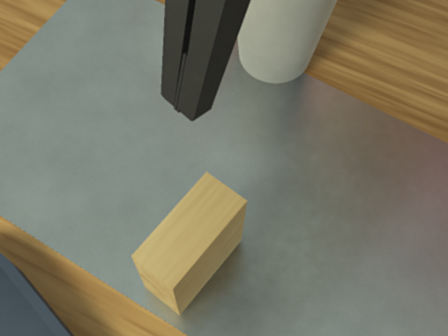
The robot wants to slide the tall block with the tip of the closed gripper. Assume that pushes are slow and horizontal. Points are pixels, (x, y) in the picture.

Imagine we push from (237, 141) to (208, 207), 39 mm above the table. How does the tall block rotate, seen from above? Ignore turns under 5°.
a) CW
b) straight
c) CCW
b
